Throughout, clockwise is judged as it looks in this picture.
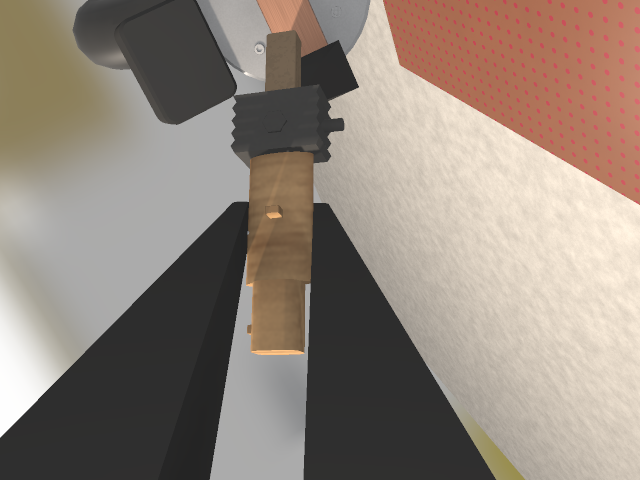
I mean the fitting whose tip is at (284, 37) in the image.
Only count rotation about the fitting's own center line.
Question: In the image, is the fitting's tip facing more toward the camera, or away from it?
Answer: away

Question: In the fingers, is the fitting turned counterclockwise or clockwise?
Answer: counterclockwise
